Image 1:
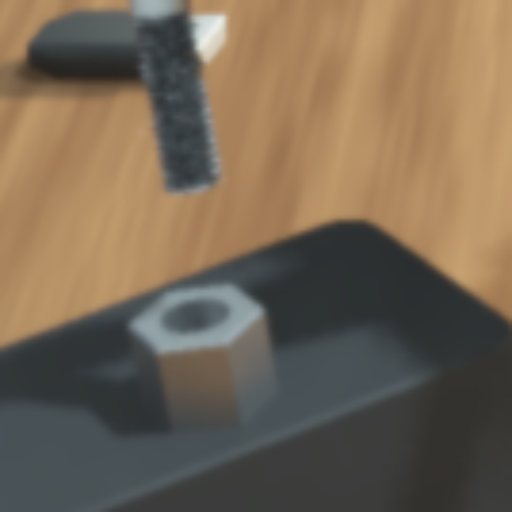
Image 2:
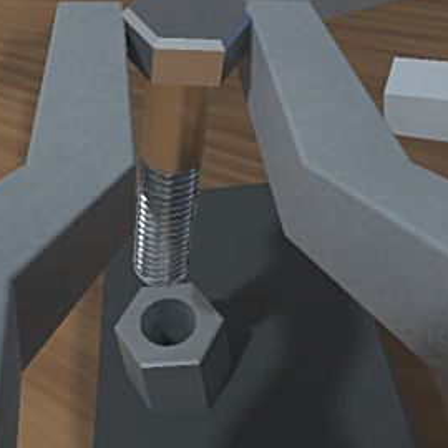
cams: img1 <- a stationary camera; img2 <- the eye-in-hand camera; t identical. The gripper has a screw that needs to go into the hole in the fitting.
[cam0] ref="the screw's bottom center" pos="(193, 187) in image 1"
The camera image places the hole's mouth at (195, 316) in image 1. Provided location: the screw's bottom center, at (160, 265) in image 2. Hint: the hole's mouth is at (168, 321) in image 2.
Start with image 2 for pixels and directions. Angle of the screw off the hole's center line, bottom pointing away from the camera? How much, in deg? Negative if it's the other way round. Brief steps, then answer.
If it were straight, the screw would be seen about 43° from end-on
It's seen about 37° from end-on
Its upper end leans 43 - 37 = 6° closer to the camera, so its bottom points farther from the camera
So: 6
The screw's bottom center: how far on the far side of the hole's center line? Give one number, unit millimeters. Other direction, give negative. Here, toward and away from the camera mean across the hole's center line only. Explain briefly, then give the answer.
Image 2: bottom at (160, 265), hole at (168, 321)
Image 1: bottom at (193, 187), hole at (195, 316)
Let g be the gap along the axis, d the offset away from image 2's camera, and s the offset to the right in image 2
s ≈ 0.7 mm
In image 2 it looks 7.6 mm out along the axis: 0.63 g + 0.78 d = 7.6
In image 1 it looks 16.0 mm out along the axis: 0.89 g - 0.23 d + 0.4 s = 16.0
Solving: g = 16.7 mm, d = -3.7 mm
So: -3.7
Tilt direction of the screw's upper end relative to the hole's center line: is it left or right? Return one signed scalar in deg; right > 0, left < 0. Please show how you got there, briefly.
Bottom at (160, 265)
30 mm back along its center line: (176, 108)
If it were straight, that would be at (123, 96)
The difference has a component of 48.2 px right
At about 8.21 px/mm, that's 48.2 / 8.21 = 5.9 mm
Its upper end leans asin(5.9 / 30) = 11° that way, so its bottom points left
So: 11
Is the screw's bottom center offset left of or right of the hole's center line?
right
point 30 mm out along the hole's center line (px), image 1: (154, 105)
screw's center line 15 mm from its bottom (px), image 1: (172, 71)
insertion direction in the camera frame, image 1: [0.18, 0.87, 0.46]
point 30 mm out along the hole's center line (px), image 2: (136, 180)
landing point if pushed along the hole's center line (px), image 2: (176, 340)
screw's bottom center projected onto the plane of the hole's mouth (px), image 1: (215, 303)
